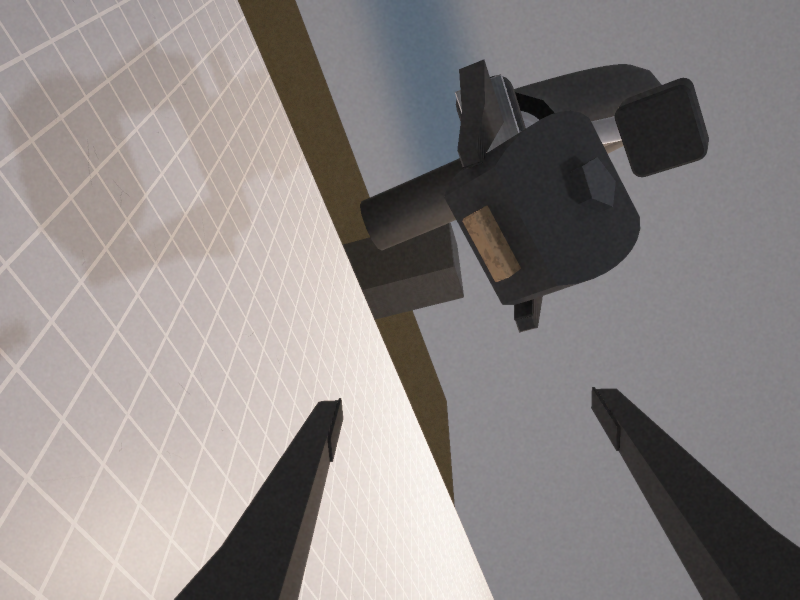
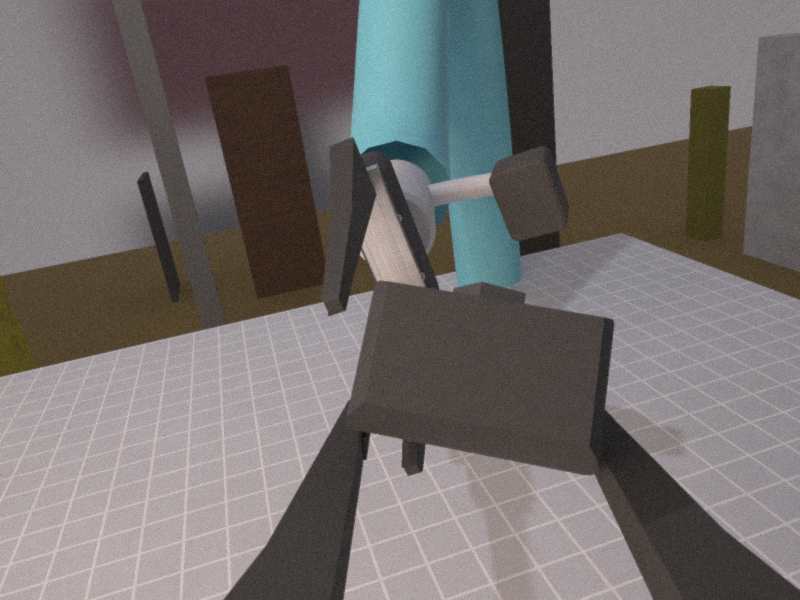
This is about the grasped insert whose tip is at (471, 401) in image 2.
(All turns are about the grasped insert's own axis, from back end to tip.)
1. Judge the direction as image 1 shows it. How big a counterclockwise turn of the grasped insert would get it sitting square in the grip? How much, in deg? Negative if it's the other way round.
-13.2

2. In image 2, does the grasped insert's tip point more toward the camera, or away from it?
Away

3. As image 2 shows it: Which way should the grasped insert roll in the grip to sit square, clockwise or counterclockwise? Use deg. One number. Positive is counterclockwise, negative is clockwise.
13.2
